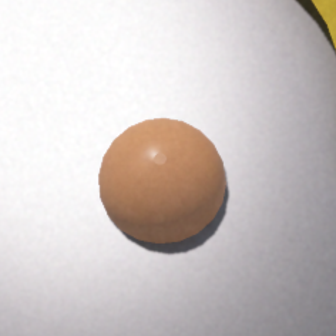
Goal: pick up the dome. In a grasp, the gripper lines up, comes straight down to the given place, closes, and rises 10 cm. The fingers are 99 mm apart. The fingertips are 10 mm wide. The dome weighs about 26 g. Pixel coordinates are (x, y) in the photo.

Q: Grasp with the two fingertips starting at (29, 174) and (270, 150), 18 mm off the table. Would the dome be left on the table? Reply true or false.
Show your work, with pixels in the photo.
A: Way in: clear.
The fingers overlap it by 10 mm from their tips.
They meet a corner or a slope.
That's too steep for friction to hold.
Answer: true
